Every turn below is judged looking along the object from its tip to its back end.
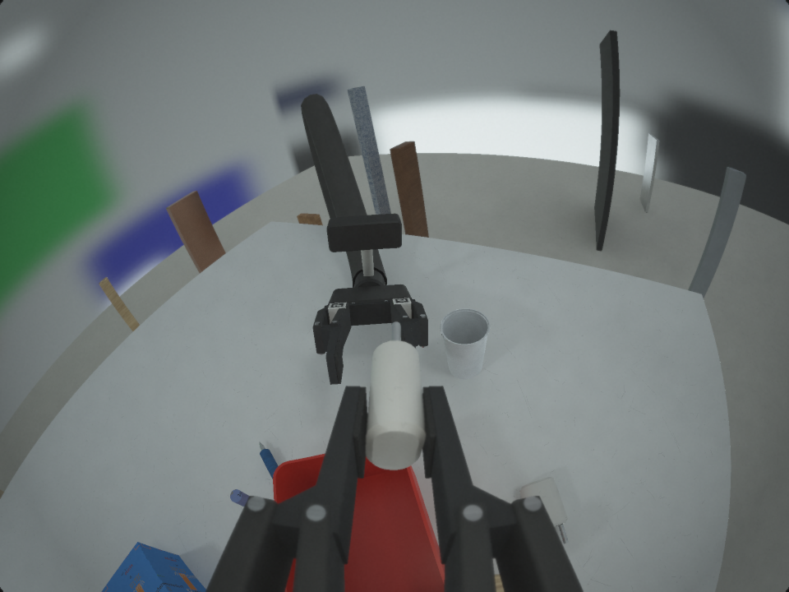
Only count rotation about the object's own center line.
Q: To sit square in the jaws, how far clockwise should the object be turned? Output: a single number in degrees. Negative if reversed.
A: 5
